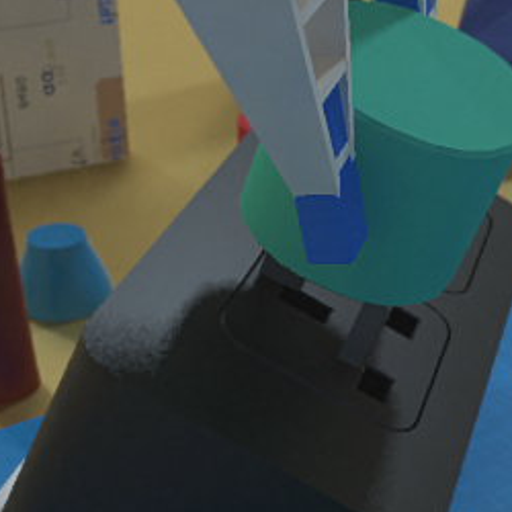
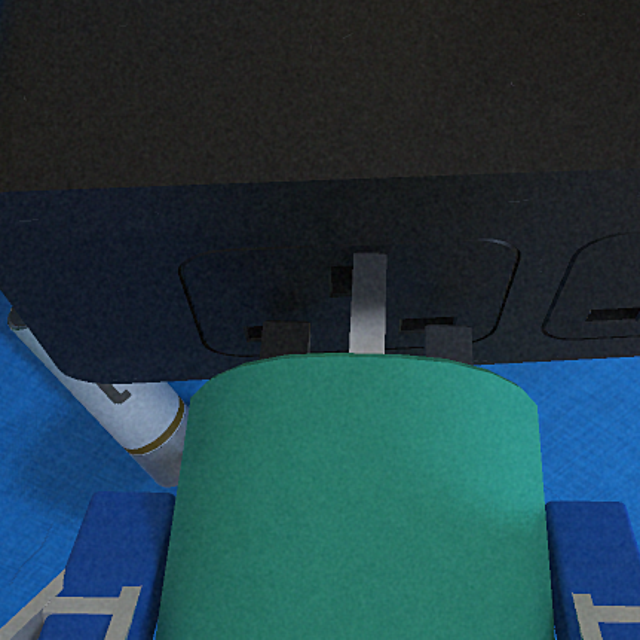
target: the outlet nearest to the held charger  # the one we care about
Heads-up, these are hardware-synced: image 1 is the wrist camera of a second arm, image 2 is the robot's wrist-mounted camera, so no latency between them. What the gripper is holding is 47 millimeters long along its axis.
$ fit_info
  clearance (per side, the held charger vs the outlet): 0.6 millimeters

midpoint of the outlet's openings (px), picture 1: [342, 324]
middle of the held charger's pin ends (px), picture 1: [320, 297]
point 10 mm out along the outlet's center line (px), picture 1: [368, 281]
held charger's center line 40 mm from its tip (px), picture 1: [403, 108]
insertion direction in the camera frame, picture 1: [-0.43, 0.70, 0.56]
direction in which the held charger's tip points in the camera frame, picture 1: [-0.34, 0.70, 0.63]
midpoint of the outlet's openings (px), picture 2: [351, 303]
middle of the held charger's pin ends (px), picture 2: [368, 295]
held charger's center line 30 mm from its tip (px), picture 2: [360, 538]
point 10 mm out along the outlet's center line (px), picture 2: [354, 376]
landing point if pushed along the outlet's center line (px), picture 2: [368, 286]
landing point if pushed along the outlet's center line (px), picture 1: [317, 302]
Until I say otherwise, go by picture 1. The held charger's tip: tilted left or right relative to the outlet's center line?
right
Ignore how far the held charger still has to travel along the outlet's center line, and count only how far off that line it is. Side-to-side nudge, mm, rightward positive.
6 mm
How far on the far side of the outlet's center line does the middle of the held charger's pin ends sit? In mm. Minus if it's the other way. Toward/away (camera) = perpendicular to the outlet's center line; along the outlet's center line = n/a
+2
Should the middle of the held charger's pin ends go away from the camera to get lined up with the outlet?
no
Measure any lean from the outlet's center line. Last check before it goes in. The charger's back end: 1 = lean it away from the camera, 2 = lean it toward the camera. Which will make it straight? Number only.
1
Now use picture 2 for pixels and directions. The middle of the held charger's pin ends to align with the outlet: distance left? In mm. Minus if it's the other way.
+2
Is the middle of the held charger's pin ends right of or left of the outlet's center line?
right
